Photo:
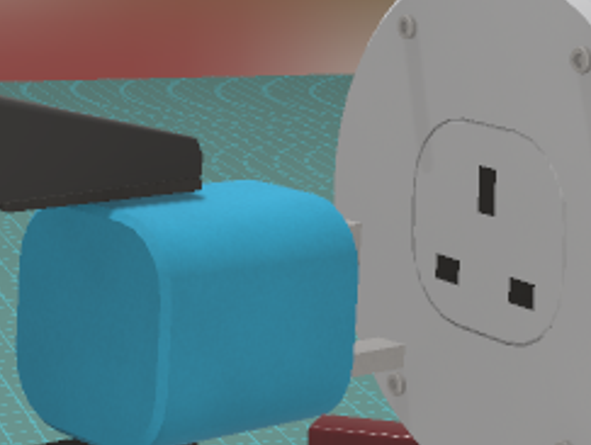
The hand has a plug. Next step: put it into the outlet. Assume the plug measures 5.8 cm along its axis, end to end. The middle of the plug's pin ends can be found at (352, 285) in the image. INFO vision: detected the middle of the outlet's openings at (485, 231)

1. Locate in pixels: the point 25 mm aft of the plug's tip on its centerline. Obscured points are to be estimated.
(244, 302)
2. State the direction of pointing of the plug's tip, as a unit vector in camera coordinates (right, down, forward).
[0.68, -0.05, 0.73]
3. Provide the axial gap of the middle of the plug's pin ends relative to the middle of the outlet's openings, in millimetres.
31.4
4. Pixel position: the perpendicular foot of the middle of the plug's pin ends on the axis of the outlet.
(345, 249)
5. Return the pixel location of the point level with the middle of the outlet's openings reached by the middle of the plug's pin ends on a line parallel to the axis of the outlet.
(491, 265)
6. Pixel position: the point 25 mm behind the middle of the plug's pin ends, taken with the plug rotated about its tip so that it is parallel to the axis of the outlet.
(229, 303)
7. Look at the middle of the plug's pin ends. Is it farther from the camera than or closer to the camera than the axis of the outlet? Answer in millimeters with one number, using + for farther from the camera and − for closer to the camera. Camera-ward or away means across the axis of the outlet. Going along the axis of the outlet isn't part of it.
-0.4
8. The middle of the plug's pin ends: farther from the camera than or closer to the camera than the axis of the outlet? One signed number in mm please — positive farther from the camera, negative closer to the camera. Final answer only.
-0.4
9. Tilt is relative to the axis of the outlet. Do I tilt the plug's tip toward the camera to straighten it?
Yes.
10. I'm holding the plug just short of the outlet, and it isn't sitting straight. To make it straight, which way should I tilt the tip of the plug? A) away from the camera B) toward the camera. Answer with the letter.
B
